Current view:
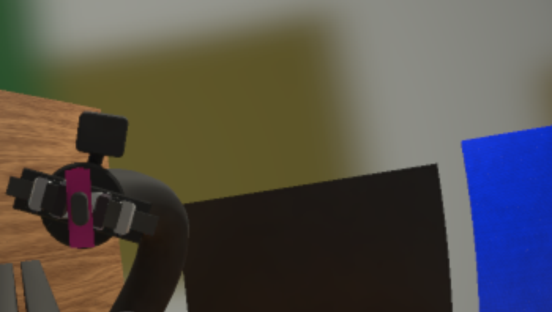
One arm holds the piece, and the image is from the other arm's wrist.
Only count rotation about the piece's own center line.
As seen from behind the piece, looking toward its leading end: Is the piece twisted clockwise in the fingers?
yes

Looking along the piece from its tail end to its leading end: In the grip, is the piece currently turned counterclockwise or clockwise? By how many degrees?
clockwise, 19°
